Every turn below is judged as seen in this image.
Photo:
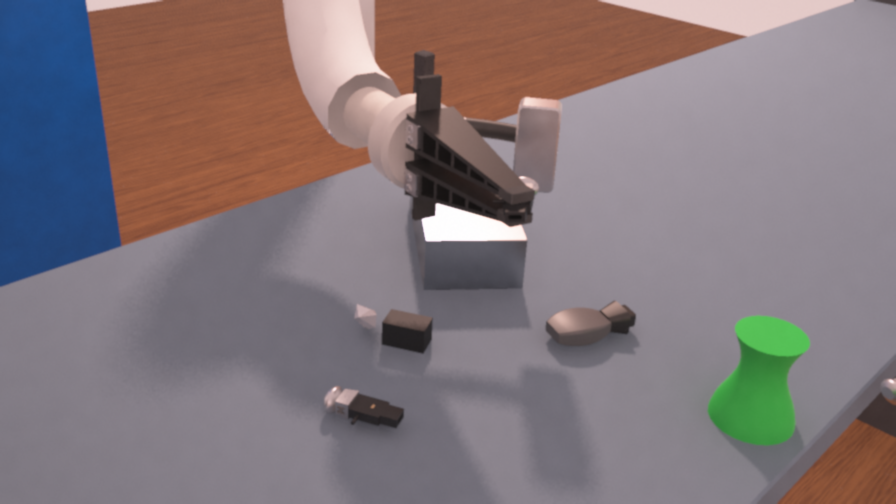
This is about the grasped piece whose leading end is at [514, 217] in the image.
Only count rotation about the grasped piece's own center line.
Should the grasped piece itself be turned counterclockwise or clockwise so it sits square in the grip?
clockwise
